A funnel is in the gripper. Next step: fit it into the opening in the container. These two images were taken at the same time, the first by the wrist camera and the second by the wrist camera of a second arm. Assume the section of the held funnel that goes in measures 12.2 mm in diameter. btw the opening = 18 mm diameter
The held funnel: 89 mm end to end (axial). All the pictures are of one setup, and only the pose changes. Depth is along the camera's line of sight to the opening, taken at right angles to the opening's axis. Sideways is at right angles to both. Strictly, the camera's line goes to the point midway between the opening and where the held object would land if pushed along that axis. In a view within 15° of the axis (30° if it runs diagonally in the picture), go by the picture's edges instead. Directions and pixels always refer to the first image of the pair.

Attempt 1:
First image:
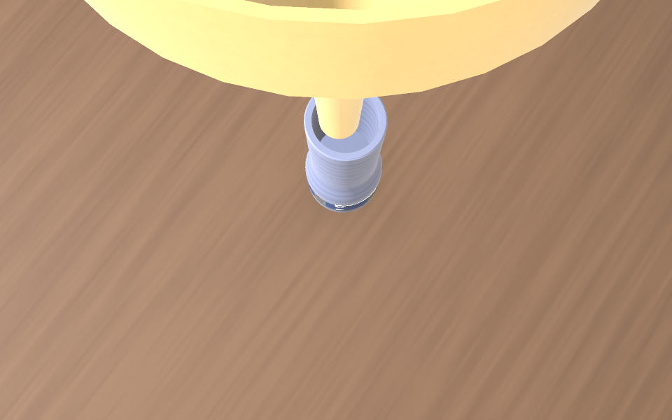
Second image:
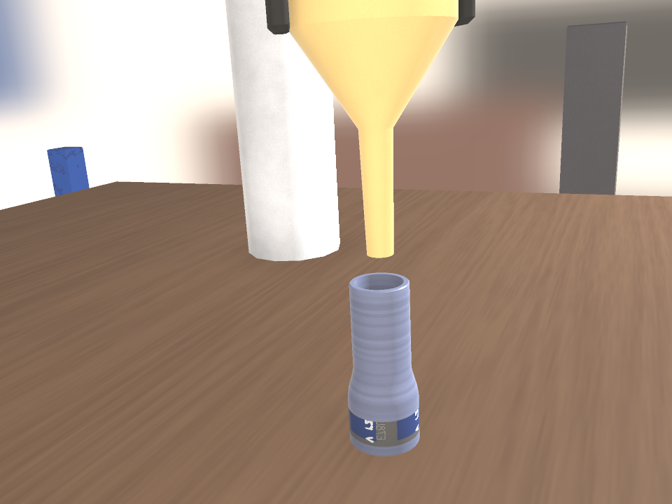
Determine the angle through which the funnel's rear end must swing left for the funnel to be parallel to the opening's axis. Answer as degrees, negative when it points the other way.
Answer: 0
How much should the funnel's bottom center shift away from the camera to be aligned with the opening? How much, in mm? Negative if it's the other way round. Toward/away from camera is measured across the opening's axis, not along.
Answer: +3.5
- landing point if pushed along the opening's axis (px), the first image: [339, 132]

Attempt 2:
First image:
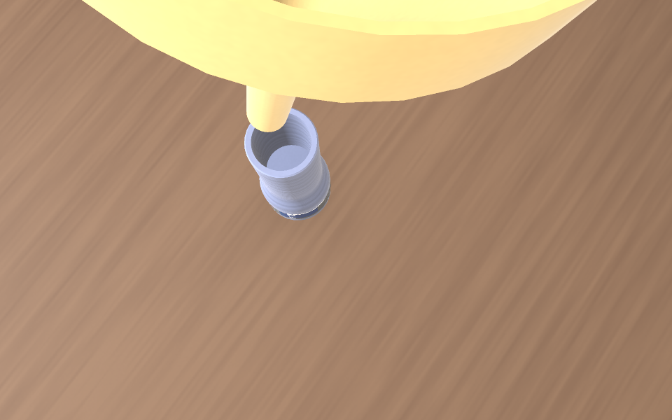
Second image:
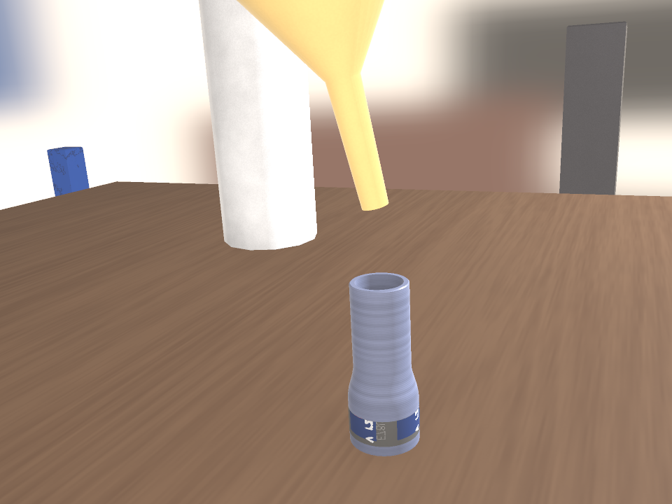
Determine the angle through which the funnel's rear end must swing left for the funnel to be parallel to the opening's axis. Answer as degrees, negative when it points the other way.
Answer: +11
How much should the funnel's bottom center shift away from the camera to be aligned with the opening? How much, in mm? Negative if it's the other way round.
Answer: +1.7
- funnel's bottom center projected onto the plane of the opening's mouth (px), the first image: [280, 147]

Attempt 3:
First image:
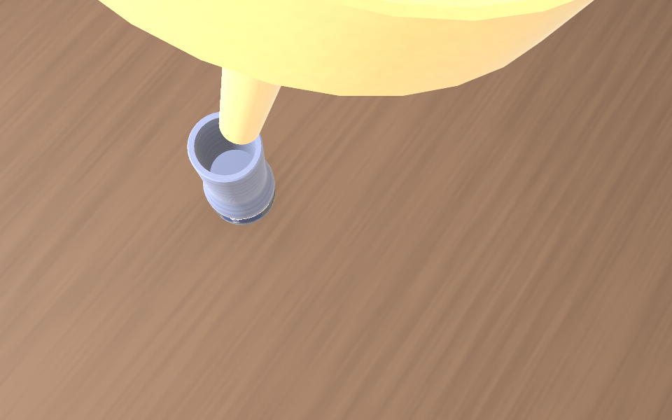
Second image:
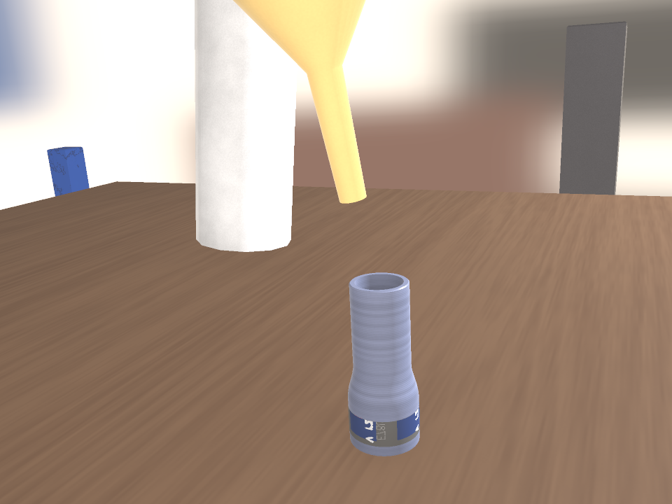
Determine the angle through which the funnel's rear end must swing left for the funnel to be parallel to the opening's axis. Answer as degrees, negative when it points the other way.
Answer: +10
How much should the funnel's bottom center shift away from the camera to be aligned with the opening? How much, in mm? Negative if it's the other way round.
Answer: +6.6
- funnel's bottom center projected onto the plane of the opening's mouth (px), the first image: [249, 161]

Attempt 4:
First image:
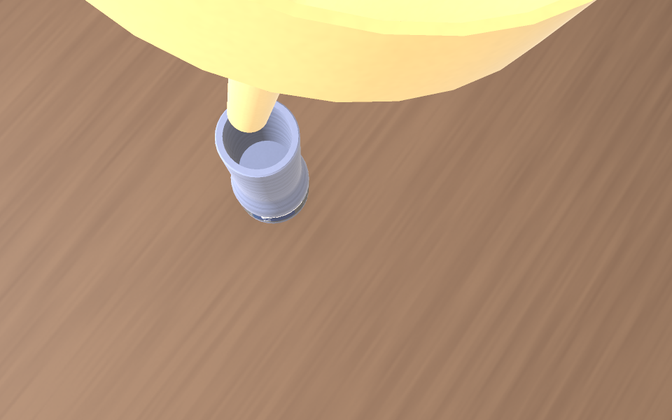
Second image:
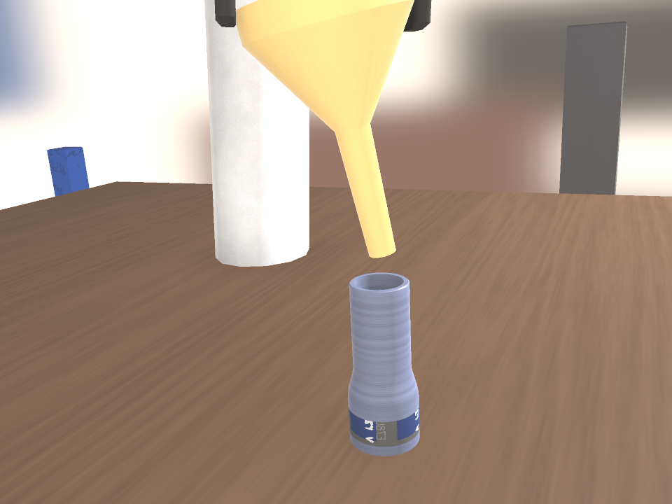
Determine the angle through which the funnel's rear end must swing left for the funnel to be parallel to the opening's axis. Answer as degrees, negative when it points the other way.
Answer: +11
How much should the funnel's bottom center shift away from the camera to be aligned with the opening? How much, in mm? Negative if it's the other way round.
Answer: -2.1
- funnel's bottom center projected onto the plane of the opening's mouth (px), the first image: [253, 128]

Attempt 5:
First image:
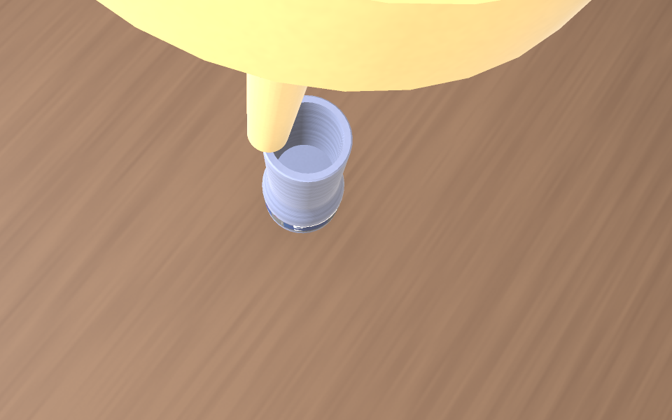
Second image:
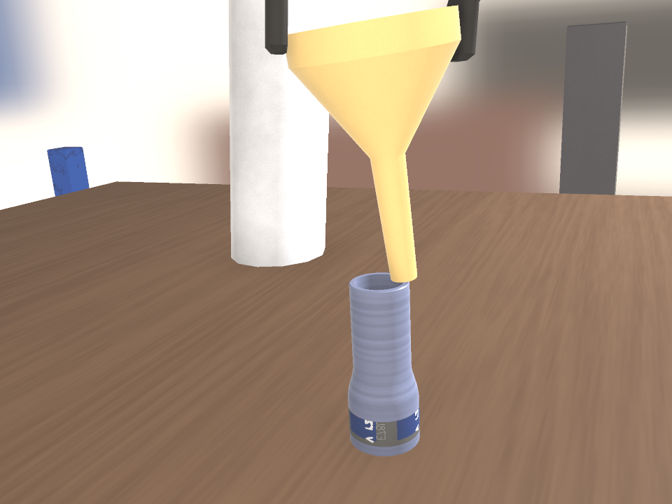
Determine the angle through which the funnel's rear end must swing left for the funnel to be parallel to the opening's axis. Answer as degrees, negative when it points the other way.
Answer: +7
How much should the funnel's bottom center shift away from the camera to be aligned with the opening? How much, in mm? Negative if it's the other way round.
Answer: -1.0
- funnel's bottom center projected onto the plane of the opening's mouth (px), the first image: [268, 134]
